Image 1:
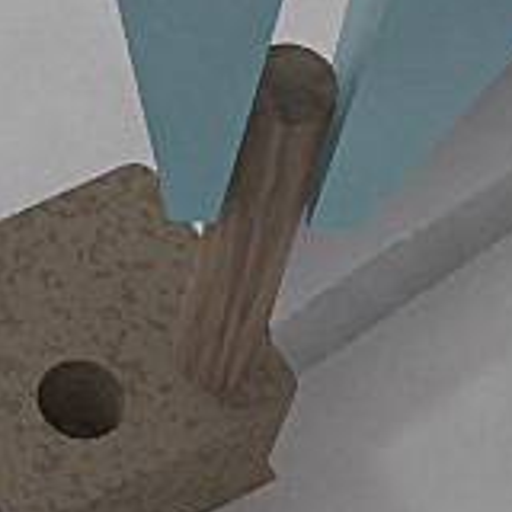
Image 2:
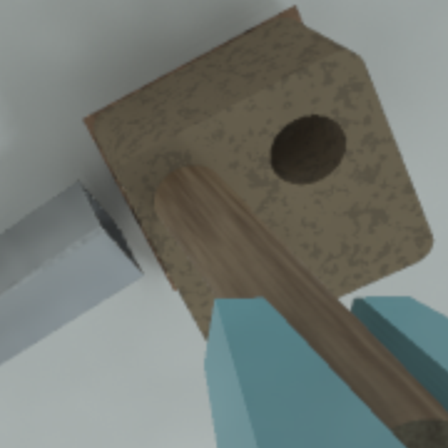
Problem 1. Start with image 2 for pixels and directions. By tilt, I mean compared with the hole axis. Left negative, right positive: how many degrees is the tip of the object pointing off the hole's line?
-2.6°
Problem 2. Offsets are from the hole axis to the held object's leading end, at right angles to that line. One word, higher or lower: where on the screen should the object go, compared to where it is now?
higher
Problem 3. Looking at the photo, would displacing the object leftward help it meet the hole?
No
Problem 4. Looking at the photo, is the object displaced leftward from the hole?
Yes
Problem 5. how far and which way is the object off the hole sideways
16.3 mm left
